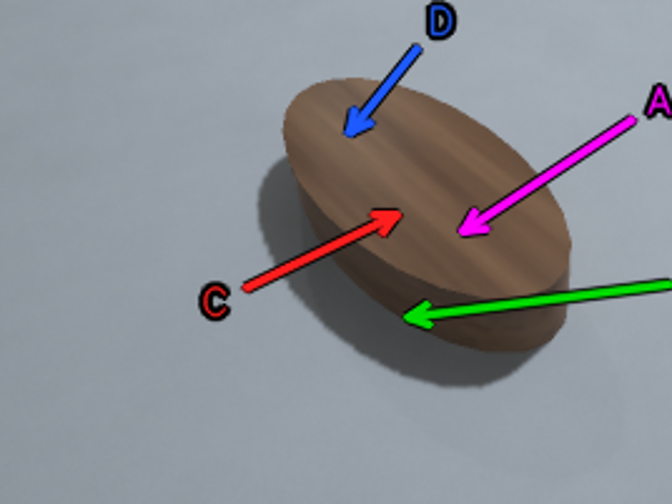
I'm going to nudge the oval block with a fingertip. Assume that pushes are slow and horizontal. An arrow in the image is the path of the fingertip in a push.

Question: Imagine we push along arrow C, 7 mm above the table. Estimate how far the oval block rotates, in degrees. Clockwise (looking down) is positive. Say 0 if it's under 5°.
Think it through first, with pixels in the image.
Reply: The push goes from (246, 287) to (396, 215).
In the image, it goes mostly right.
The center of mass is at (416, 196). Projected to the push's height, it's at (418, 204).
The push's line passes through the center of mass.
Pushing right, through the center of mass, slides it with almost no turn.
Answer: 0
